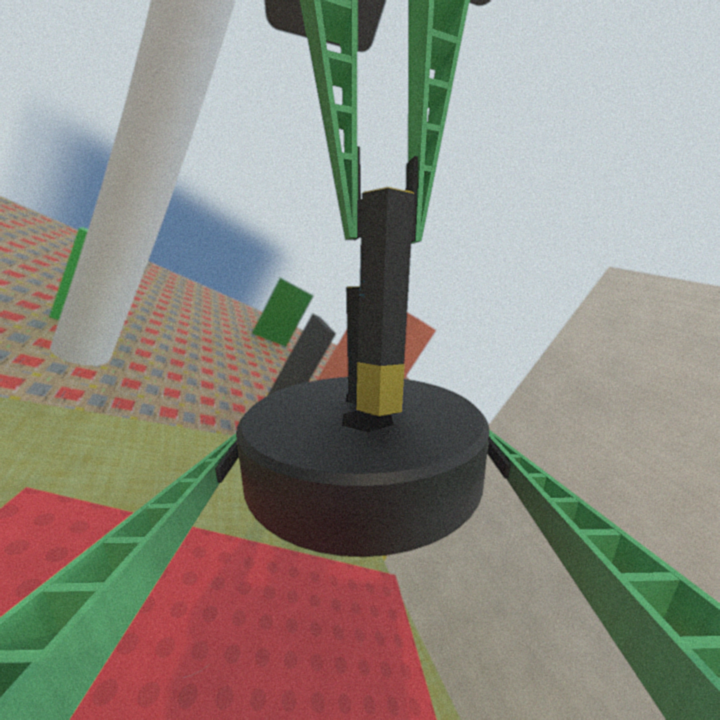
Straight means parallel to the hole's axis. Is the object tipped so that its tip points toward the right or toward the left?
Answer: Its tip points toward the left.

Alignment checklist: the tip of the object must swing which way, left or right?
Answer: right

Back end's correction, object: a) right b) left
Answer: b

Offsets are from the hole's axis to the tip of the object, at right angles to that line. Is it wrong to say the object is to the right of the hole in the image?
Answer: No

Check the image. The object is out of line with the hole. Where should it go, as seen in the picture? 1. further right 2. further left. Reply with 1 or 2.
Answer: 2

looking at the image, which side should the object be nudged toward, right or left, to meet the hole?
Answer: left

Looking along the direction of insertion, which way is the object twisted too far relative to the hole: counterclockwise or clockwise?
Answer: clockwise

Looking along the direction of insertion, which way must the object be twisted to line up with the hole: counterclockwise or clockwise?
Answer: counterclockwise
